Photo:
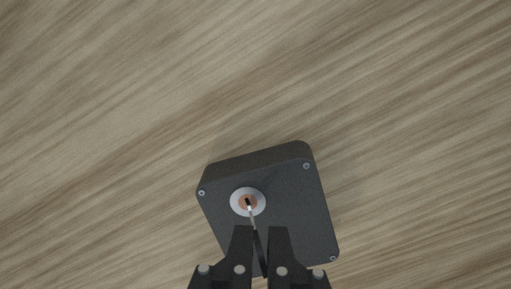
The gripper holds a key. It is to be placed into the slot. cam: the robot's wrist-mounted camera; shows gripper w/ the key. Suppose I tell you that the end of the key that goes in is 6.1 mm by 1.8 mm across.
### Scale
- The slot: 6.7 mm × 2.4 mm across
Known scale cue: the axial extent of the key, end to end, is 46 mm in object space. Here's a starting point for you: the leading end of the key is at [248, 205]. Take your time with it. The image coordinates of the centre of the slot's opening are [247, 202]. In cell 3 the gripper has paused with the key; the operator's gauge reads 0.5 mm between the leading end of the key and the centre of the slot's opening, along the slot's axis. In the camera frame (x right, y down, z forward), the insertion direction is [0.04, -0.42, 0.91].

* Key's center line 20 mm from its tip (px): [255, 231]
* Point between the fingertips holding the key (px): [260, 240]
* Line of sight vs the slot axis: 36 deg
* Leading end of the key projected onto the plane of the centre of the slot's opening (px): [249, 205]
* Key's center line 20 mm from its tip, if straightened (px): [246, 228]
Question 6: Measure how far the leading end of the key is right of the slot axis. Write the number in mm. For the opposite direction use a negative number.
0.9
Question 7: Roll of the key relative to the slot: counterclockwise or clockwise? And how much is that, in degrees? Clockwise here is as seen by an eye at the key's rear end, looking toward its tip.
Can't tell exactly from this view: probably between 17 deg clockwise and 12 deg counterclockwise. A closer look or another angle would help.
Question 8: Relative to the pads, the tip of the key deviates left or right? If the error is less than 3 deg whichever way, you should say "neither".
Left
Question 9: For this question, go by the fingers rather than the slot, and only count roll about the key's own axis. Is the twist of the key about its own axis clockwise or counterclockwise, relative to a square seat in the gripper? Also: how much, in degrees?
Hard to tell from this view: somewhere between 3 deg counterclockwise and 31 deg counterclockwise. A closer look or another angle would help.
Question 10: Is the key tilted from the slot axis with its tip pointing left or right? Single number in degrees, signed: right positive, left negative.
-14
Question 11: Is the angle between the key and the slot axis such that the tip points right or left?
Left
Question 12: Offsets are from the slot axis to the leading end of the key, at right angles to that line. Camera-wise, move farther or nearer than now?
Nearer
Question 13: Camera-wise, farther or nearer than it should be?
Farther
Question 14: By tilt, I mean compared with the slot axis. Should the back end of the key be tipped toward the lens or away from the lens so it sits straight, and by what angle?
Toward the lens, 8°
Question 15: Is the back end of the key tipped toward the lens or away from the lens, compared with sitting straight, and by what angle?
Away from the lens, 8°
